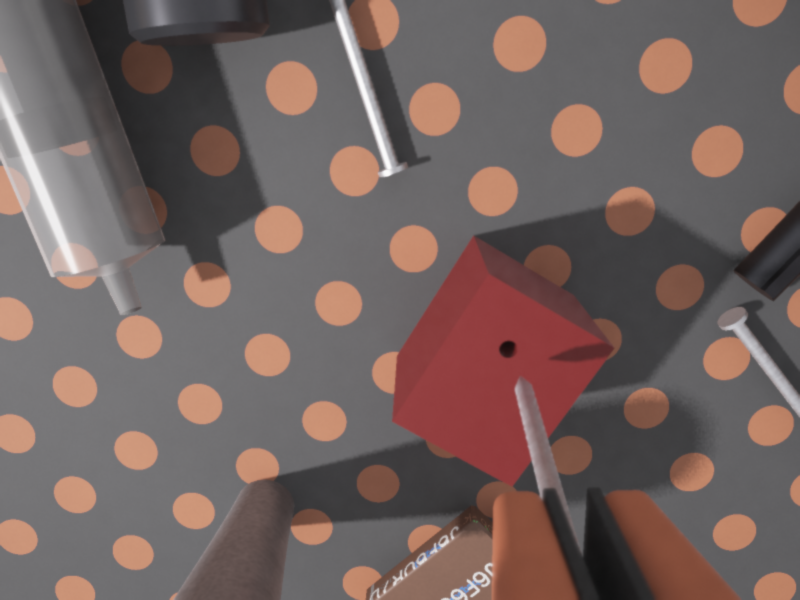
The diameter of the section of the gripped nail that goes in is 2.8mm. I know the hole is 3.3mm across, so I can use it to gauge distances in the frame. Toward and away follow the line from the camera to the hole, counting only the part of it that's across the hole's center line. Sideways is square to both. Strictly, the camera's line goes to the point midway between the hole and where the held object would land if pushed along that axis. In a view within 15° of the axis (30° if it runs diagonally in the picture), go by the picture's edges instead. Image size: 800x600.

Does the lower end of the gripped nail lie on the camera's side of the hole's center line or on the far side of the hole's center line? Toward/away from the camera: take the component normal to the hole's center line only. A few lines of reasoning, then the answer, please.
Tip at (520, 377), hole at (508, 349)
Gap along the axis ≈ 5.2 mm
Pushed straight in, it lands at (516, 365)
Its miss has a component of 17.5 px away from the camera
Scale that way ≈ 5.33 px/mm
Offset = 17.5 / 5.33 = 3.3 mm
Answer: Far side

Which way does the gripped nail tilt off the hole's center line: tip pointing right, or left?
Right

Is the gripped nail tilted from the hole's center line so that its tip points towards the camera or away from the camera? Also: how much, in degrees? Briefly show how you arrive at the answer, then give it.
If it were straight, the gripped nail would be seen about 25° from end-on
It's seen about 27° from end-on
Its back end leans 27 - 25 = 2° away from the camera, so its tip points towards the camera
Answer: 2 degrees towards

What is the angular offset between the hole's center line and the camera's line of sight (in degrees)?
23

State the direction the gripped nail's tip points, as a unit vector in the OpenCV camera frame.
[0.05, -0.34, 0.94]

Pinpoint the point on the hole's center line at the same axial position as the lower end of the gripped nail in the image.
(512, 360)
